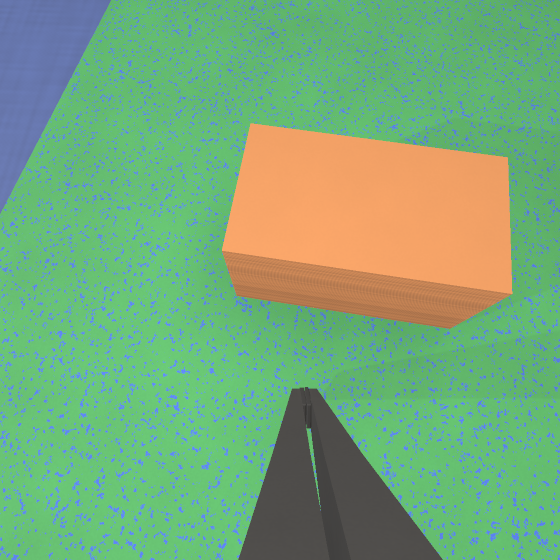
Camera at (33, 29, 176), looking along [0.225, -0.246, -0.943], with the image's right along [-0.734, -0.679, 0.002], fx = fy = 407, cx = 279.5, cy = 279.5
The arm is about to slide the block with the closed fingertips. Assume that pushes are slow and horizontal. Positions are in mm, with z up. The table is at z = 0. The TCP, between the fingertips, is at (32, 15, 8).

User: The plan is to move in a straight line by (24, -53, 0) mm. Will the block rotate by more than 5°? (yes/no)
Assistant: no
